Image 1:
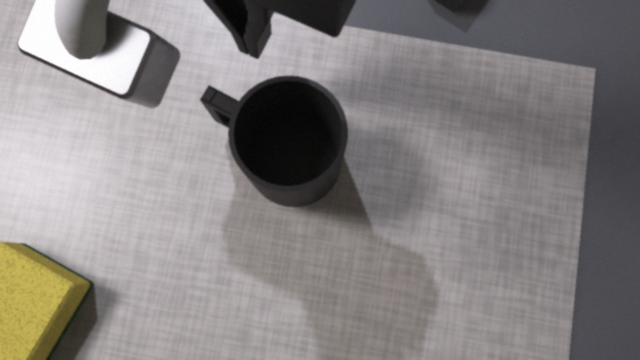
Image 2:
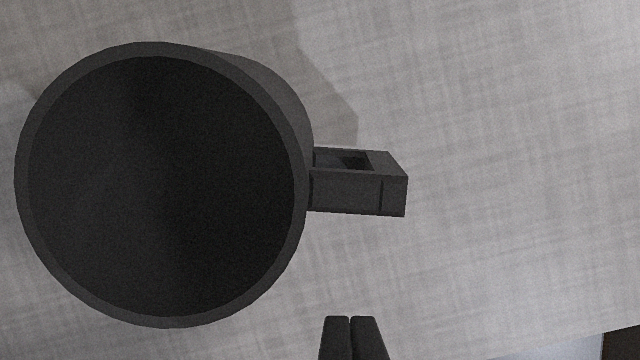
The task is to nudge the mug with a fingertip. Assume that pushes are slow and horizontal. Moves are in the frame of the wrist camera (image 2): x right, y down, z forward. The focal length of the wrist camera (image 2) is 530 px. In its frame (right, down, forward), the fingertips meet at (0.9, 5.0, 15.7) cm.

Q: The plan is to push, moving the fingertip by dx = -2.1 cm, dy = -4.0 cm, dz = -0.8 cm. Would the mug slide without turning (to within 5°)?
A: No.

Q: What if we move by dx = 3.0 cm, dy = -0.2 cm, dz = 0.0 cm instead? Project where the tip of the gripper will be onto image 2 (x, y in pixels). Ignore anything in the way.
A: (451, 343)

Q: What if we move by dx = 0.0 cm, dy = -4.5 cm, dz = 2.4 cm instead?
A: (345, 194)

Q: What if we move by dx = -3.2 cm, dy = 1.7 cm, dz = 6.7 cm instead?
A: (266, 338)
